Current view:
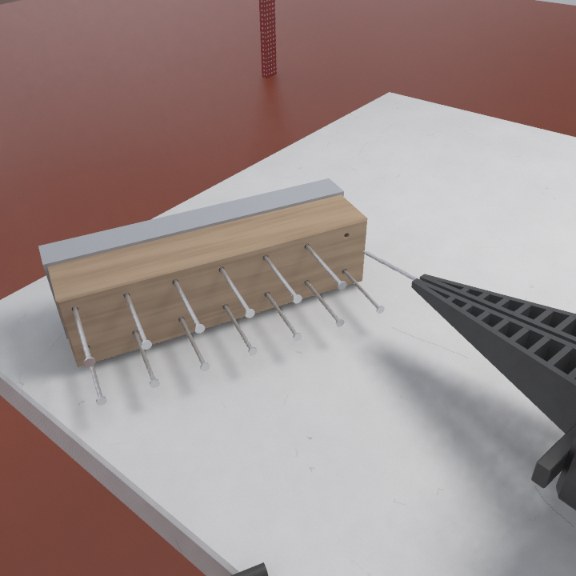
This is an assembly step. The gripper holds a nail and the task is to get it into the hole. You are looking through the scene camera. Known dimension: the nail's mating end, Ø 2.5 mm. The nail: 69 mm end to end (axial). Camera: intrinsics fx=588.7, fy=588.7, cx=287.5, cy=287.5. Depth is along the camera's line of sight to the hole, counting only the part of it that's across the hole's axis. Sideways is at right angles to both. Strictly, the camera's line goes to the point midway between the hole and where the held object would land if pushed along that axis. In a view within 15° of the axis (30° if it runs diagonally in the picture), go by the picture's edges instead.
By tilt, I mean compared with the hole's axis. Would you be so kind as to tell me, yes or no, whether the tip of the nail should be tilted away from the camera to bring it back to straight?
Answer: Yes
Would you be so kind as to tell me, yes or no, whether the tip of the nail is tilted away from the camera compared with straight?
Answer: No
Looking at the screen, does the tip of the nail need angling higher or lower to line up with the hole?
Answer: Higher
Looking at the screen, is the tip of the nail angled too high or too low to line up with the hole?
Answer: Too low
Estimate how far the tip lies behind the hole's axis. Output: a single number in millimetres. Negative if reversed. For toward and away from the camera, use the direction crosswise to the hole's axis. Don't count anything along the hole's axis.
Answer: 0.4
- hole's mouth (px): (346, 235)
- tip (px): (362, 250)
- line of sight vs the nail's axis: 55 degrees
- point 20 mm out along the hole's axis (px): (362, 251)
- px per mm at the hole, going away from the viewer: 1.1
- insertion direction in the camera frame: [-0.42, -0.55, 0.72]
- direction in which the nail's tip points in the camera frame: [-0.64, -0.43, 0.63]
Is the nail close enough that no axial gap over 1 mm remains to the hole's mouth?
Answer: no
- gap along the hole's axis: 19.4 mm
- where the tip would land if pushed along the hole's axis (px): (347, 235)
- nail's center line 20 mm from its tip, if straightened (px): (380, 268)
